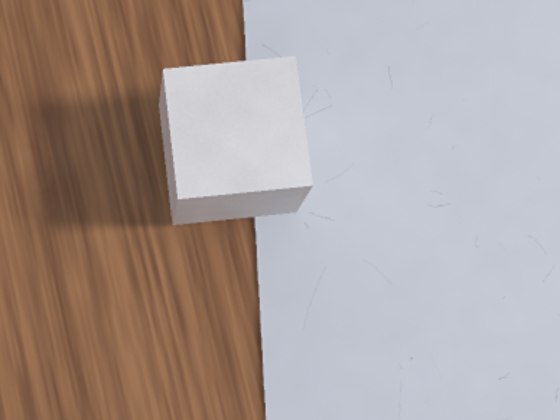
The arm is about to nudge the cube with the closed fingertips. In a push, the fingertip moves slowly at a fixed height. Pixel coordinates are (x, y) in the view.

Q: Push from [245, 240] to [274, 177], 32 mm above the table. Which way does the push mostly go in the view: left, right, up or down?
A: up

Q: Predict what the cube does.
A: It slides, and turns counterclockwise by about 10° (seen from above).
